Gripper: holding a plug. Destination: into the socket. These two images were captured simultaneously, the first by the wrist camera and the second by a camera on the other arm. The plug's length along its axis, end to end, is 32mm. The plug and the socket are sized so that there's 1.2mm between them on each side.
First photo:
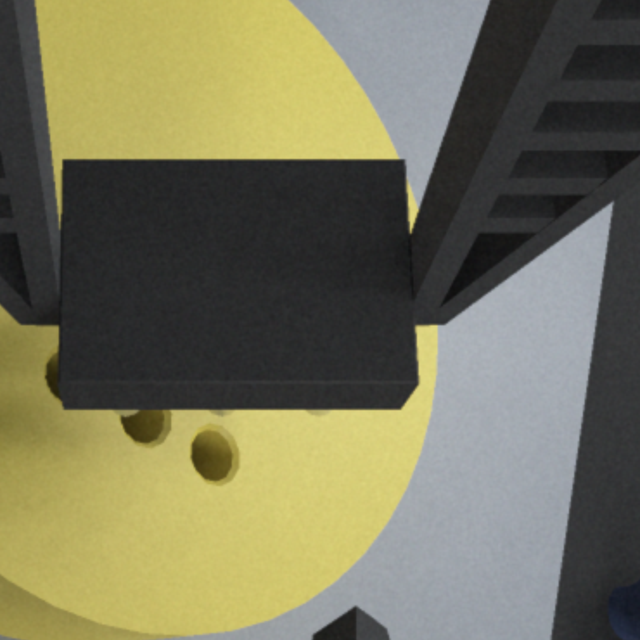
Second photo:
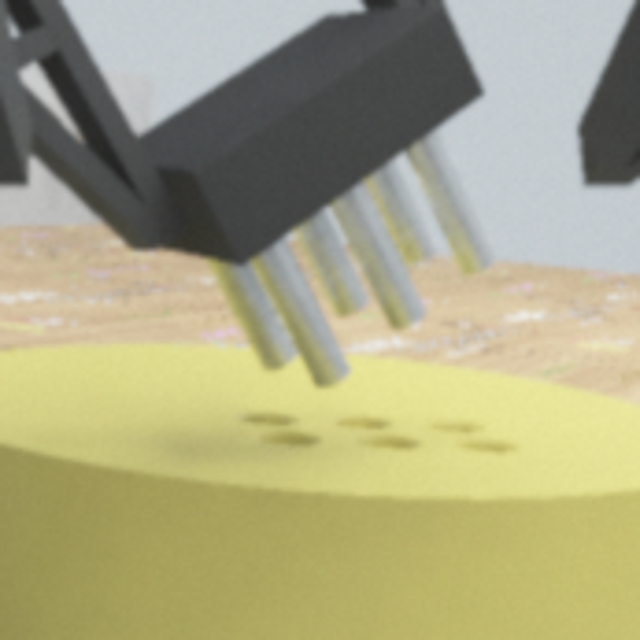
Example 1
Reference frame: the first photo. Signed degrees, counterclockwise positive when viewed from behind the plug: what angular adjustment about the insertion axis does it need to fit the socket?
-19
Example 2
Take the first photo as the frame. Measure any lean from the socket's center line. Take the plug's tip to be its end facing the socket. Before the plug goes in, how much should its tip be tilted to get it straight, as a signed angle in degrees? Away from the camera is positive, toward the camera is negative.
-31°
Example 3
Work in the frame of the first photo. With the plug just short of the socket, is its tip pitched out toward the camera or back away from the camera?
Back away from the camera
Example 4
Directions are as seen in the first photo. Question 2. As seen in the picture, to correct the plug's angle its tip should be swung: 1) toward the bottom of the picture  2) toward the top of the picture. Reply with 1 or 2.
2
